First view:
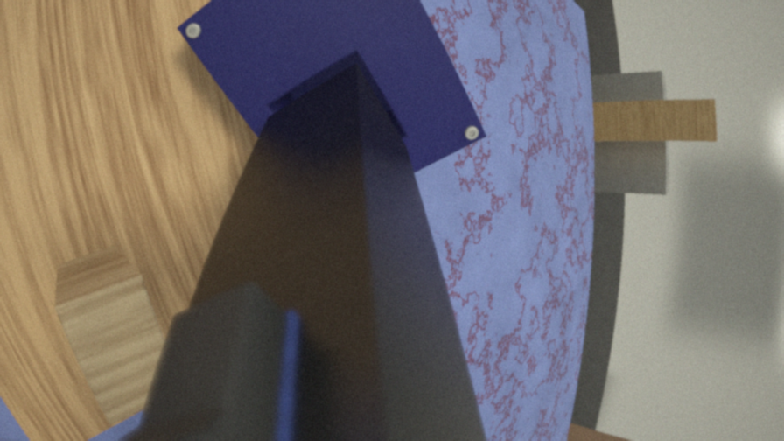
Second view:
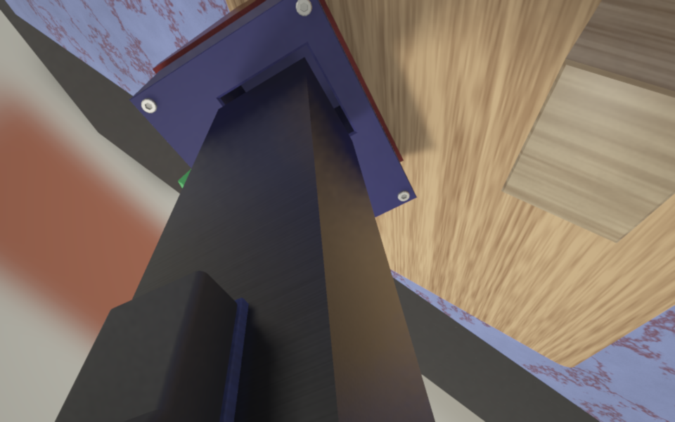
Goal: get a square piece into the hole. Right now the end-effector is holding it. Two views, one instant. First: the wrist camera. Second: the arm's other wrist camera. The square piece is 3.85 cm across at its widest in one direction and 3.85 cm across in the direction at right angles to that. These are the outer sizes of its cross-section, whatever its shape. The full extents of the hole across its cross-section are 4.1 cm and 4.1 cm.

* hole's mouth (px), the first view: [337, 121]
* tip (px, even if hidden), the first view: [338, 129]
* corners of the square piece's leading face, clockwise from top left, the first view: [273, 116], [355, 66], [402, 144], [324, 186]
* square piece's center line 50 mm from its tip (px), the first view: [334, 200]
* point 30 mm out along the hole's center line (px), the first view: [335, 153]
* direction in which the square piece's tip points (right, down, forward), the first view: [-0.09, -0.58, 0.81]
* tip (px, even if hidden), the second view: [288, 124]
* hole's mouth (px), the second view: [290, 115]
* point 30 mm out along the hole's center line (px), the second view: [289, 147]
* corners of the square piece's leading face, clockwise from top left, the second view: [223, 109], [303, 60], [348, 139], [275, 178]
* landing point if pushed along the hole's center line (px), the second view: [288, 116]
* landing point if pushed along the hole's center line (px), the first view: [338, 121]
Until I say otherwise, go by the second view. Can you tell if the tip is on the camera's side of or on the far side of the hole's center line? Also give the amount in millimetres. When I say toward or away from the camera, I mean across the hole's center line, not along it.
0 mm
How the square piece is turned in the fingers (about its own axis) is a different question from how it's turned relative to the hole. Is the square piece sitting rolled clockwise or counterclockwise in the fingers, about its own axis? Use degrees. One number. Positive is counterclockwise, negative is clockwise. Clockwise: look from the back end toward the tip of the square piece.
2.9
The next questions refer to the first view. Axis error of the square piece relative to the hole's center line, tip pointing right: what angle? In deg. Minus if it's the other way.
0.0
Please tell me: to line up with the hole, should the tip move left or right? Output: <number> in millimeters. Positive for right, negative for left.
-1
